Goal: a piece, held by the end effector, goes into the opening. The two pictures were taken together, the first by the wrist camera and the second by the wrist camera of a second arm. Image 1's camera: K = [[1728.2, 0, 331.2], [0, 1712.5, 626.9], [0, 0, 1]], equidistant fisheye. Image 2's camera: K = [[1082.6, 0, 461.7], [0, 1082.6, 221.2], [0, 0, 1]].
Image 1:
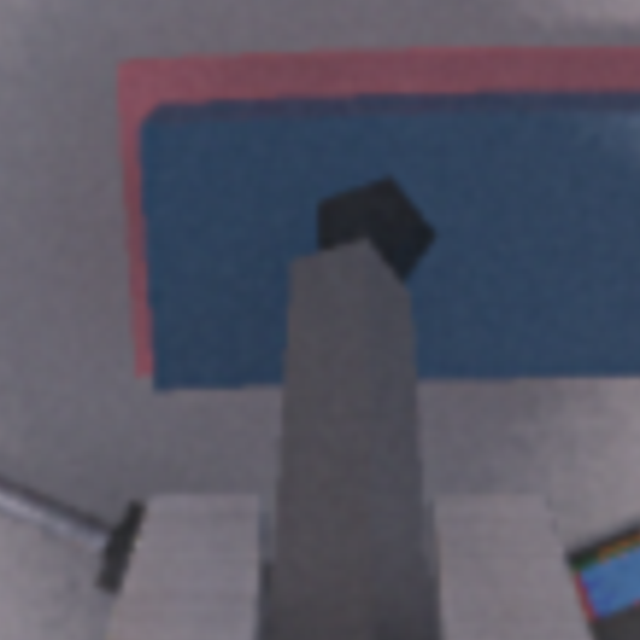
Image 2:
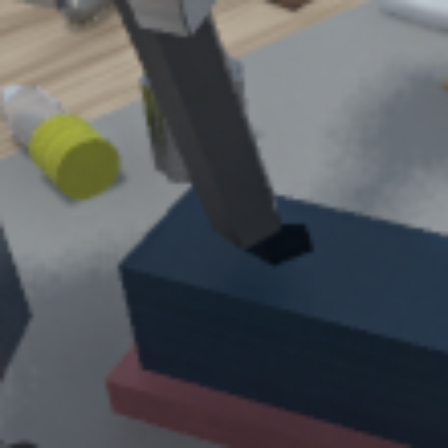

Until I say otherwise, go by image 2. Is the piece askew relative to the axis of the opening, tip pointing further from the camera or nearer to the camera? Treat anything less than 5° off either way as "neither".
Further

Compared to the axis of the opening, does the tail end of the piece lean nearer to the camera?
Yes

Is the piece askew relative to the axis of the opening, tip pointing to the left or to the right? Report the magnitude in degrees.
Right, 9°

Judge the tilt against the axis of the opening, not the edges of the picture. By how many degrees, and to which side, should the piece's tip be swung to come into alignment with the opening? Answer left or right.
9 degrees, left

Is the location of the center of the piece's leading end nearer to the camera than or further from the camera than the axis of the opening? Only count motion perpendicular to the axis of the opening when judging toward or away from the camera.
Nearer

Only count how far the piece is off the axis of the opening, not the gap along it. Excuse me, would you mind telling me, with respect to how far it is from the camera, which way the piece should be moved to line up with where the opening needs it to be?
Farther from the camera
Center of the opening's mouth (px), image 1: (372, 237)
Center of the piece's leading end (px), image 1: (345, 294)
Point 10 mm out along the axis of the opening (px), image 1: (375, 257)
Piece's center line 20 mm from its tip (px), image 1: (344, 410)
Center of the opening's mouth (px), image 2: (279, 242)
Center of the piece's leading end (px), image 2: (249, 220)
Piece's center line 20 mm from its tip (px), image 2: (215, 131)
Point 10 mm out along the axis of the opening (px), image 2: (274, 191)
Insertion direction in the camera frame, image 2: [-0.03, 0.78, 0.62]
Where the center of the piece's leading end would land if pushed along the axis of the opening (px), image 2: (253, 253)
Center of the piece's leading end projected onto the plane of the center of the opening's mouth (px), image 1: (344, 280)

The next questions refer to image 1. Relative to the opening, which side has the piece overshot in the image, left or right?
Left
